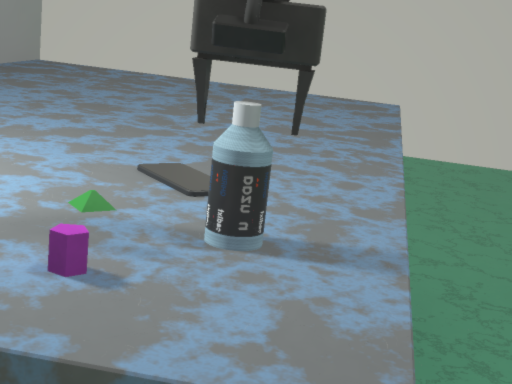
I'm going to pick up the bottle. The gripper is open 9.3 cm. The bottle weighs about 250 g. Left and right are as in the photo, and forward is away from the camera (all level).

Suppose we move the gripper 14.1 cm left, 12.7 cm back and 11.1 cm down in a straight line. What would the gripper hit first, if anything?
The bottle
